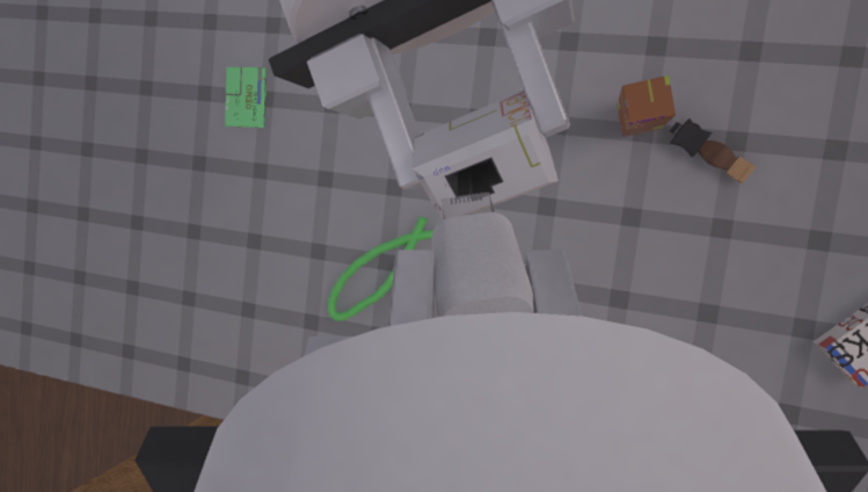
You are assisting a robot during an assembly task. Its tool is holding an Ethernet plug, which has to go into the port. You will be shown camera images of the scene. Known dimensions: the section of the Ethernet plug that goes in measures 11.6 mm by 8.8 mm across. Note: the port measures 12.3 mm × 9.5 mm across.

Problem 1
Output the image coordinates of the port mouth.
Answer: (474, 178)
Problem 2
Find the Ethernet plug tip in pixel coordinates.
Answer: (466, 207)
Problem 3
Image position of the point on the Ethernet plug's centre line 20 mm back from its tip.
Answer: (474, 248)
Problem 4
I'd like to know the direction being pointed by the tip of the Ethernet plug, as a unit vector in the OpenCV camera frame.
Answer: [-0.04, -0.48, 0.88]
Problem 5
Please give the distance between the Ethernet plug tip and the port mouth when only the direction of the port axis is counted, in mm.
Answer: 11.2
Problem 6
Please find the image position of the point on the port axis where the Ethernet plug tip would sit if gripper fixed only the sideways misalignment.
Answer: (475, 203)
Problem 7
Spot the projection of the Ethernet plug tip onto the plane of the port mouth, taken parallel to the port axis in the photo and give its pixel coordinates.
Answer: (465, 182)
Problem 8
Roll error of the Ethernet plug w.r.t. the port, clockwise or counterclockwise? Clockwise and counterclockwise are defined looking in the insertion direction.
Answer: Clockwise
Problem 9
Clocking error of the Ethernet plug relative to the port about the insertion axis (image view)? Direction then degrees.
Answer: CW 18 deg
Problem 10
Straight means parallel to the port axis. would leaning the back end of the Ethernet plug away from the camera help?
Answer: yes
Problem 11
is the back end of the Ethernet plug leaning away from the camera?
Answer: no
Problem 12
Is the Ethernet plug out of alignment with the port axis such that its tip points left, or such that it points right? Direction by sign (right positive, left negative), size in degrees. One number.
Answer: -4
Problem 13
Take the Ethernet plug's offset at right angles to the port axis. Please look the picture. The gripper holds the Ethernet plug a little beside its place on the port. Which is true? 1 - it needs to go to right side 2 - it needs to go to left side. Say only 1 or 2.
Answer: 1
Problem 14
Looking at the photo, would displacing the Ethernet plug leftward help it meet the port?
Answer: No
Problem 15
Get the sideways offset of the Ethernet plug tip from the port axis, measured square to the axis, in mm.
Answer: 2.4
